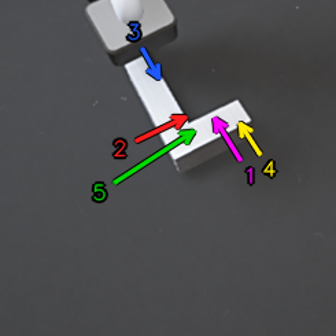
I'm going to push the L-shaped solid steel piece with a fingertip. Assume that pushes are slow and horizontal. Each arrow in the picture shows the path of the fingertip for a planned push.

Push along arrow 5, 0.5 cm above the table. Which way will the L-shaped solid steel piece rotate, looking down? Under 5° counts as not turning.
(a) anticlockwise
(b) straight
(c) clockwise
a
